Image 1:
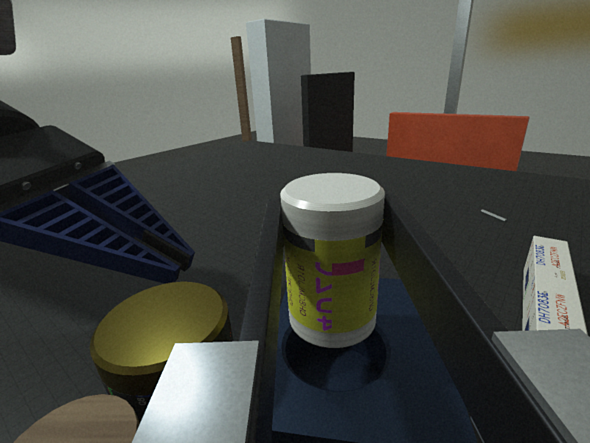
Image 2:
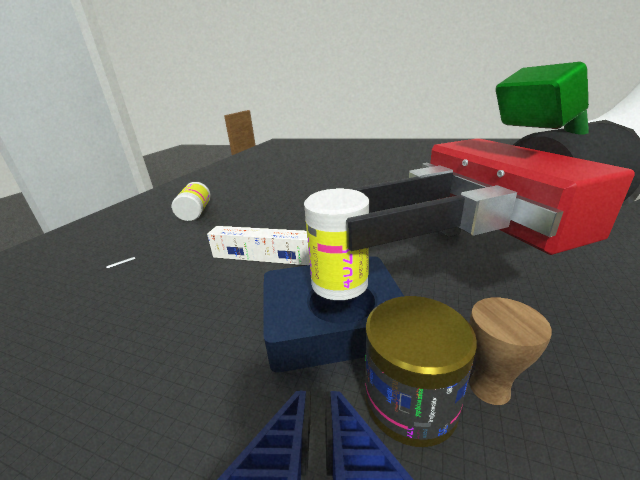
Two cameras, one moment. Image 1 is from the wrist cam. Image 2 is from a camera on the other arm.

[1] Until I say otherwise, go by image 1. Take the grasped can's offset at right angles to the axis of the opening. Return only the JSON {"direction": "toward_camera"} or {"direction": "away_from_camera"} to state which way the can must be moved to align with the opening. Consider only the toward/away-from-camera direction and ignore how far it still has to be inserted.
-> {"direction": "toward_camera"}

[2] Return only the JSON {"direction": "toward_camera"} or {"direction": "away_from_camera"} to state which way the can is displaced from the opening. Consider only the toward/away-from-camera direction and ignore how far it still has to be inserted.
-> {"direction": "away_from_camera"}

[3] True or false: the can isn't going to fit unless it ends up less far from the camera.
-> True

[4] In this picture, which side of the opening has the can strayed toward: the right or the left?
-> It has strayed toward the left.

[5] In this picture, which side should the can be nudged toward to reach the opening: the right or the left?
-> It should be nudged toward the right.
